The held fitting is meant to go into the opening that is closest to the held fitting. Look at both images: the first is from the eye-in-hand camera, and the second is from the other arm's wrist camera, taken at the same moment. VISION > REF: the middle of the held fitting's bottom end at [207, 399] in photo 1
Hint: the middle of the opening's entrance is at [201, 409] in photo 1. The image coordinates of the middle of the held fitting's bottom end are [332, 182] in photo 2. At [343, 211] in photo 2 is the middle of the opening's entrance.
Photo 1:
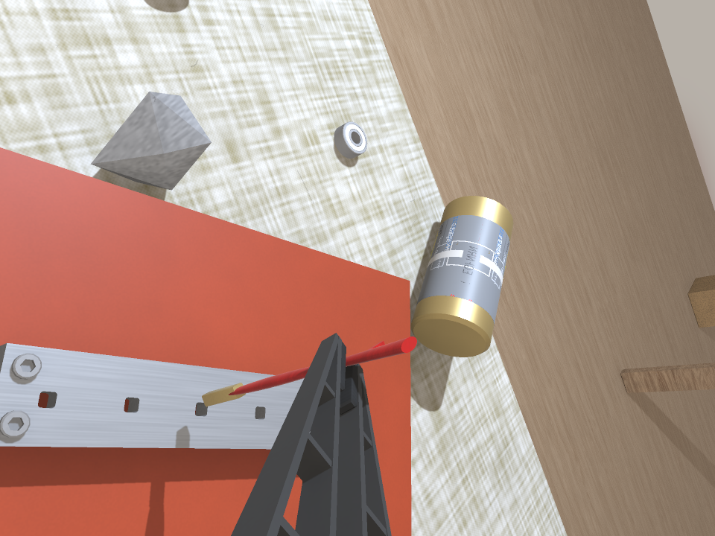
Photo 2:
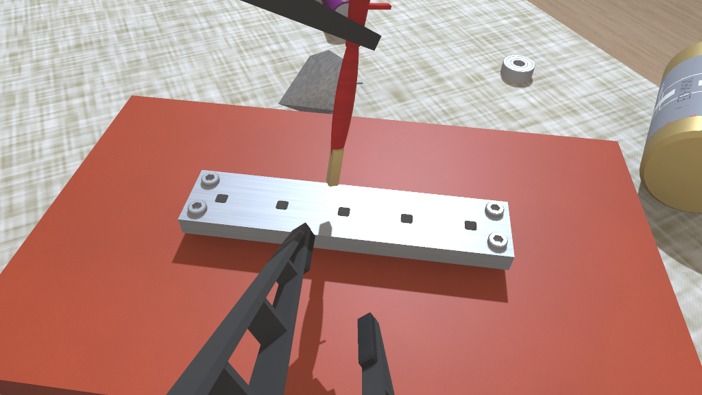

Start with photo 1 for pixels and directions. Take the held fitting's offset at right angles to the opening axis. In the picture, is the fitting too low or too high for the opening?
It's too high in the picture.
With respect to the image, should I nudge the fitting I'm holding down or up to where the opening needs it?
down
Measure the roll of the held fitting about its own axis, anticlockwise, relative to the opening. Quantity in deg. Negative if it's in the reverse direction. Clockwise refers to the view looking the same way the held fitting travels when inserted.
+28
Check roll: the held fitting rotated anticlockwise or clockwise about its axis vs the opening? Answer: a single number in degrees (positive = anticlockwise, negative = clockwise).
+28
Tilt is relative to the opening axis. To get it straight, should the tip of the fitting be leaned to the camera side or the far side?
Lean it 7° to the far side.
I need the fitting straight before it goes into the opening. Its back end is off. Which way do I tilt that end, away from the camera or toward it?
Toward the camera.
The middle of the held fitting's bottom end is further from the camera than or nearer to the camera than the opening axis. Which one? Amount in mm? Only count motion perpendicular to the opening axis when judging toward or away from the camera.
nearer, 4.3 mm
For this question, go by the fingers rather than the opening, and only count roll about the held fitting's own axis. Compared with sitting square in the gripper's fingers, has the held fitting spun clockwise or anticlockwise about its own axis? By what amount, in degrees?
clockwise, 21°
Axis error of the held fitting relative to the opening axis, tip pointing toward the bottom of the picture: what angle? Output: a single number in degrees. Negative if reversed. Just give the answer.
+7
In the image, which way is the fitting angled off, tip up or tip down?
Tip down
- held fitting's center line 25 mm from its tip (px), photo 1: [262, 384]
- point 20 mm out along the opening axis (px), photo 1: [234, 407]
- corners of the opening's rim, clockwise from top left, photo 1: [196, 402], [208, 403], [206, 416], [194, 415]
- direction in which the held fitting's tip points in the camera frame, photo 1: [-0.77, 0.30, 0.57]
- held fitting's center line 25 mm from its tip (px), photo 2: [341, 122]
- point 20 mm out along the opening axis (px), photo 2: [344, 172]
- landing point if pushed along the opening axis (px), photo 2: [332, 205]
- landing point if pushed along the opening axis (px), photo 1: [189, 400]
